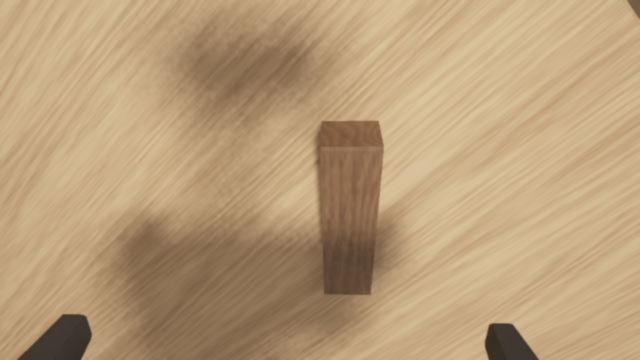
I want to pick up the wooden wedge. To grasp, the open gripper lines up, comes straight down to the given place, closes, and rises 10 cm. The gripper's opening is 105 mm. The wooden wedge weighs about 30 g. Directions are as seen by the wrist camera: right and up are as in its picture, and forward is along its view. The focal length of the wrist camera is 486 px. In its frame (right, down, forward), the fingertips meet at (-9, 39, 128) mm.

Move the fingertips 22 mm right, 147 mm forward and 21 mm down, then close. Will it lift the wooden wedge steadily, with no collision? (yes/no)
no

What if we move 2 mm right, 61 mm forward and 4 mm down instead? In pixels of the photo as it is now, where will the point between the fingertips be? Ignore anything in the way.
(303, 290)

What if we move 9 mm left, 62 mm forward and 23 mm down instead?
(274, 340)

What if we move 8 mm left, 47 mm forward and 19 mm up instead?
(273, 237)
